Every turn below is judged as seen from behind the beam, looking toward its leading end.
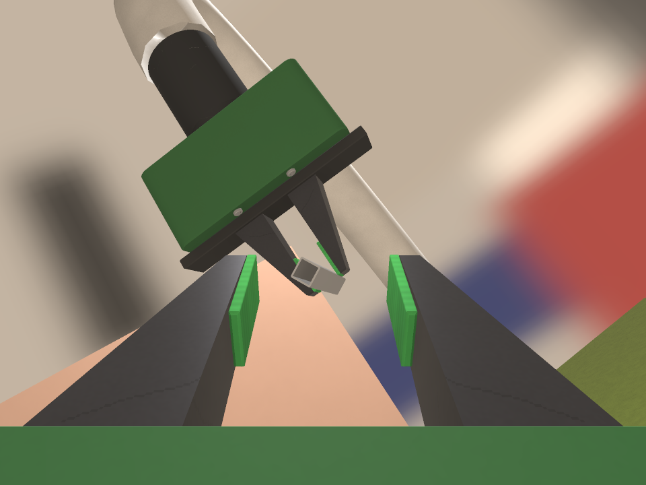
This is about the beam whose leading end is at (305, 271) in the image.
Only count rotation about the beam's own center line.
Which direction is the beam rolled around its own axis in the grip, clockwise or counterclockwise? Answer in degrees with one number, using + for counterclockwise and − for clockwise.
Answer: -27
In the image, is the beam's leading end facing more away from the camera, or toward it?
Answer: toward
